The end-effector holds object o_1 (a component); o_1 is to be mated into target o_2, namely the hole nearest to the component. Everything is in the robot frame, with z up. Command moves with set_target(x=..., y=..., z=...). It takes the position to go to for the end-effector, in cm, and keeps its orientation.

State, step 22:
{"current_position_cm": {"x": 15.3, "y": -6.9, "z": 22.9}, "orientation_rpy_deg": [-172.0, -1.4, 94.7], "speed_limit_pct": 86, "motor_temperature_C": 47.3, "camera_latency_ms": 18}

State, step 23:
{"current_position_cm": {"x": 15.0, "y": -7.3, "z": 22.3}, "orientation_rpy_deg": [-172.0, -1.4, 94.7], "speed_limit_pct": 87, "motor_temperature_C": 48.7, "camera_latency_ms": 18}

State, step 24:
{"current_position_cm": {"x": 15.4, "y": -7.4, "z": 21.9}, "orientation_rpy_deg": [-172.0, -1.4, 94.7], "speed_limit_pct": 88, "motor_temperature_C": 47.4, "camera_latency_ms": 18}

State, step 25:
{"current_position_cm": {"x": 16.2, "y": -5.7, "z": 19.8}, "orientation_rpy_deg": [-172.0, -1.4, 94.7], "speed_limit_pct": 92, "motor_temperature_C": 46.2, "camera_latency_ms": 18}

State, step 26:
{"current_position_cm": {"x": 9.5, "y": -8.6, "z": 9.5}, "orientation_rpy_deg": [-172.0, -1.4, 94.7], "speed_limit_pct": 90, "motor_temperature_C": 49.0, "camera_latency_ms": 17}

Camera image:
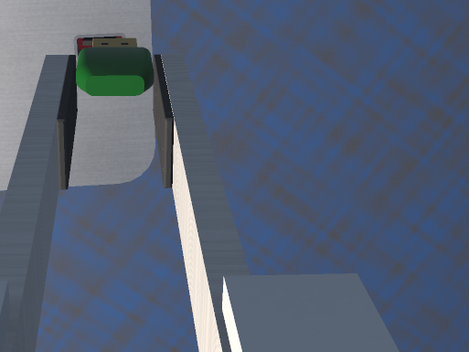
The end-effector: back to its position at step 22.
set_target(x=15.3, y=-6.9, z=22.9)

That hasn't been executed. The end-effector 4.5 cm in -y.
set_target(x=9.5, y=-13.1, z=9.5)
